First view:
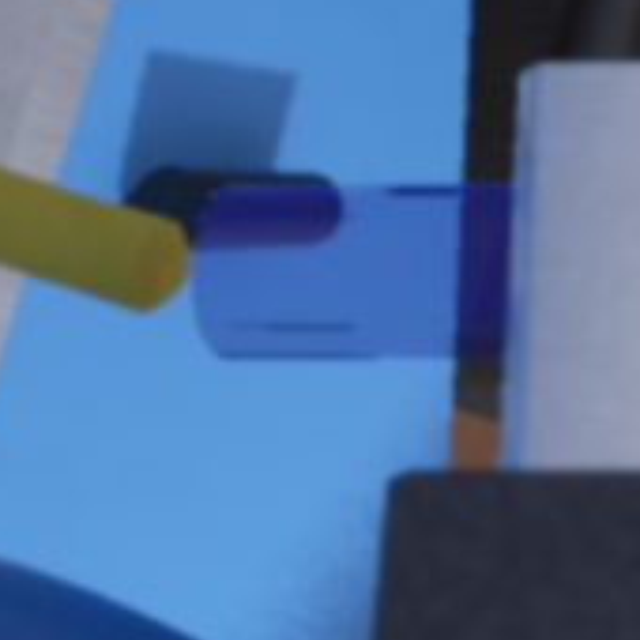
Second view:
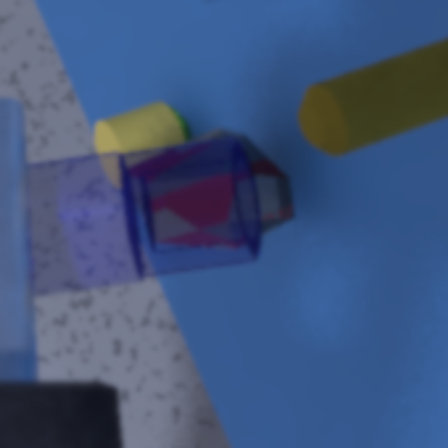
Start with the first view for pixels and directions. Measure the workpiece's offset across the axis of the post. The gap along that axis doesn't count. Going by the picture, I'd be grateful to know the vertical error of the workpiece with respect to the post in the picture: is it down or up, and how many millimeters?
Up, 1 mm
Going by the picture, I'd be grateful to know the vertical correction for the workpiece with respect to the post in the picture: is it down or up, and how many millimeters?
Down, 1 mm
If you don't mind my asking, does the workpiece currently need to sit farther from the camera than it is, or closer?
farther
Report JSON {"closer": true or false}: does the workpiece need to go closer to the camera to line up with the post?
{"closer": false}
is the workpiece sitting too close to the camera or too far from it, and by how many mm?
too close to the camera, 6 mm
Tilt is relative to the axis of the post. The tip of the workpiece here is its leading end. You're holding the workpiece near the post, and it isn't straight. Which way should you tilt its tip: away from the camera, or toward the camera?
away
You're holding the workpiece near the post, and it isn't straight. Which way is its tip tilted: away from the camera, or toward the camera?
toward
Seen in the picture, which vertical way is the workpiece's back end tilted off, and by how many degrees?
Up, 17°
